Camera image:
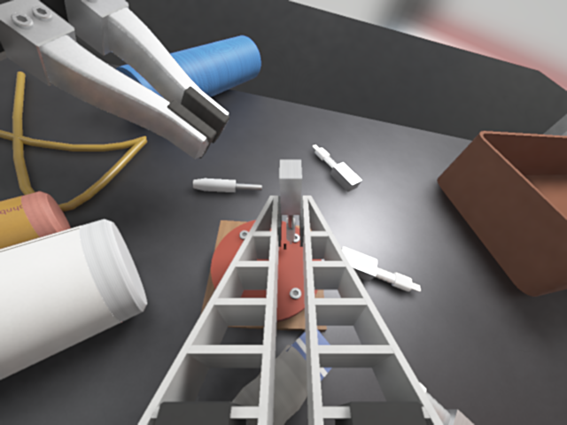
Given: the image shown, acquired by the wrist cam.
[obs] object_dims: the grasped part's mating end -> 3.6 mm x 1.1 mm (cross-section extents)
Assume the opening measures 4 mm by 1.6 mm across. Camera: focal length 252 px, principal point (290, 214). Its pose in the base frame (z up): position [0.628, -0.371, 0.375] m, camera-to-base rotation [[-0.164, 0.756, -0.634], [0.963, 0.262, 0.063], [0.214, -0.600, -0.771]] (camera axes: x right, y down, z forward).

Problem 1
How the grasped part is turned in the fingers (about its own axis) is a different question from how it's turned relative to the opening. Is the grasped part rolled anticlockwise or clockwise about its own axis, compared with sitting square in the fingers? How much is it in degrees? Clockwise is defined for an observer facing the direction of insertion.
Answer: Hard to tell from this view: probably between 31° clockwise and 12° anticlockwise. I'd look again from closer, or from another side.
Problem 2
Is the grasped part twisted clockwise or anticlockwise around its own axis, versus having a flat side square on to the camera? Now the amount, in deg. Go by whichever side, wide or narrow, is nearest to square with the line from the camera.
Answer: Hard to tell from this view: probably between 27° clockwise and 16° anticlockwise. A closer look or another angle would help.
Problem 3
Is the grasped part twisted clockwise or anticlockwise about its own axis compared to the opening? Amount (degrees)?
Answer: Can't tell exactly from this view: probably between 13° clockwise and 30° anticlockwise. I'd look again from closer, or from another side.
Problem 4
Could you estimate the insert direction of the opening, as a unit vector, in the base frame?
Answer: [-0.02, 0.10, -1.00]
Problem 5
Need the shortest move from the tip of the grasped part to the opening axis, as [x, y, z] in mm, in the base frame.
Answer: [0.7, -2.5, -0.3]
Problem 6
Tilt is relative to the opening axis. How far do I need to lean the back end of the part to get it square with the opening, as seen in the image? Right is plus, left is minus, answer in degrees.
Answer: 7°
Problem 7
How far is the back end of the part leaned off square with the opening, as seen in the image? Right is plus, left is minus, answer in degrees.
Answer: -7°
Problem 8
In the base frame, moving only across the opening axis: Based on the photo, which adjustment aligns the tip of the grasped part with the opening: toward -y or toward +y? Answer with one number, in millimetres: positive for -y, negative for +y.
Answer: 2.5
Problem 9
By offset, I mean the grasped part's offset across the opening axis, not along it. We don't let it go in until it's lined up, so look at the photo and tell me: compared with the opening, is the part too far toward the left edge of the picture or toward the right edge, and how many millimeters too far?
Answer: Toward the right edge, 2.5 mm
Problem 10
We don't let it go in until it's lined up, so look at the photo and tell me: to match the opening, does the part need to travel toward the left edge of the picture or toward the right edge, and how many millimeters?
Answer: Toward the left edge, 2.5 mm
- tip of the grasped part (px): (290, 241)
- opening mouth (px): (285, 246)
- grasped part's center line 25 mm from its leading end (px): (290, 212)
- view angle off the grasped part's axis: 33°
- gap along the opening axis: 5.1 mm
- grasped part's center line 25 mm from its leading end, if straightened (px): (296, 213)
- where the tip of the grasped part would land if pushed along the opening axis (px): (289, 246)
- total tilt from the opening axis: 7°
